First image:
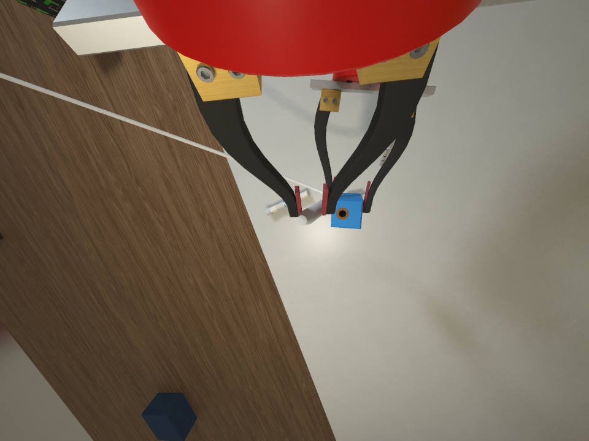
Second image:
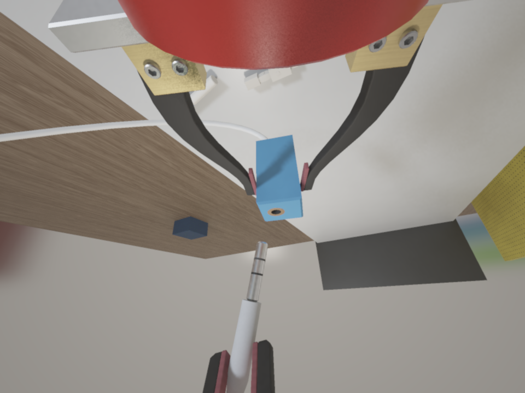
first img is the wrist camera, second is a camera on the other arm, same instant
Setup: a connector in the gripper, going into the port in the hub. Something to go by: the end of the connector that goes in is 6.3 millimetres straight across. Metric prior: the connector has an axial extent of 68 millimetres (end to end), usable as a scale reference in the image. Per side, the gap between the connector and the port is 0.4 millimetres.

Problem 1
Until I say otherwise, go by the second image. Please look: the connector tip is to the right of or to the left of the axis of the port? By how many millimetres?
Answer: Left, 9 mm
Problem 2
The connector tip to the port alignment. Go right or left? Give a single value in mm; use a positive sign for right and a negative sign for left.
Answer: 9
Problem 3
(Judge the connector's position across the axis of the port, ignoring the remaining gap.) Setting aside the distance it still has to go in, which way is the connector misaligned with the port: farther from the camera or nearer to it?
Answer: Nearer
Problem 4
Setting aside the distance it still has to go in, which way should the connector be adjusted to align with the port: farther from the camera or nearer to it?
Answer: Farther
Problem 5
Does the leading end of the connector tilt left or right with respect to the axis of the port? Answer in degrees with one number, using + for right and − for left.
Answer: 12
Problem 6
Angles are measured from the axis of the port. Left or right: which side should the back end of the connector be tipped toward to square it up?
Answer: Right
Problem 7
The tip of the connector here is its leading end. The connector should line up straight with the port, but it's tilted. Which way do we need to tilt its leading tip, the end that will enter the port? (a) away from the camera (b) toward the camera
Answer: a
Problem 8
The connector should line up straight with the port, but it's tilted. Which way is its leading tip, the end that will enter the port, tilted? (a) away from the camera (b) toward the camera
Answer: b
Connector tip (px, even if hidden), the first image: [335, 198]
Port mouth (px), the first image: [342, 213]
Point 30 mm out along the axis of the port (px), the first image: [341, 220]
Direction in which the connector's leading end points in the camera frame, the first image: [0.44, -0.29, 0.85]
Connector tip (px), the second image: [262, 242]
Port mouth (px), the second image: [276, 212]
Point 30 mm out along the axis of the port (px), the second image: [278, 253]
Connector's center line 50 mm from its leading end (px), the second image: [243, 349]
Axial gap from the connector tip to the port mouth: 28 mm
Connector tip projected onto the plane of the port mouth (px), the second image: [261, 199]
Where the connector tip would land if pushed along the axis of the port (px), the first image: [336, 194]
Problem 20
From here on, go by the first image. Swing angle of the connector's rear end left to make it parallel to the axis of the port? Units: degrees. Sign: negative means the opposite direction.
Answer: -13
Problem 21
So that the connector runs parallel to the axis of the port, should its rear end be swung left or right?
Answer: Right
